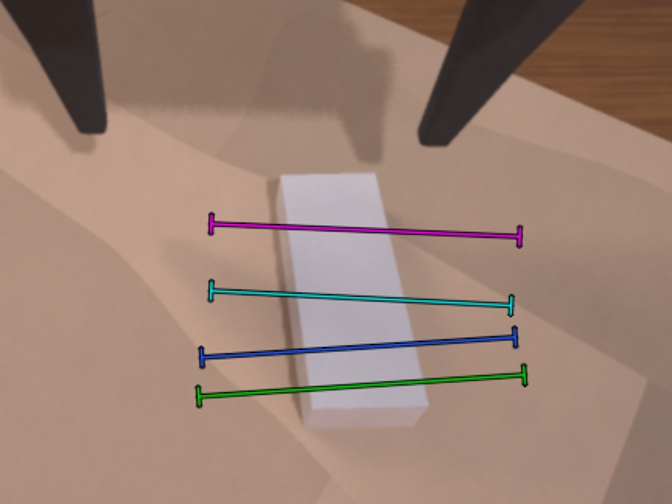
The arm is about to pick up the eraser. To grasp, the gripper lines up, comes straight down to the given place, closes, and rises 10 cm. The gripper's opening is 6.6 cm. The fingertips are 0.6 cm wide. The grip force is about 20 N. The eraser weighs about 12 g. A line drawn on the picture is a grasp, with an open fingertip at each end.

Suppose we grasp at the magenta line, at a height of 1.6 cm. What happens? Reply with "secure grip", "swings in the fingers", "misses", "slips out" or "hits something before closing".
misses
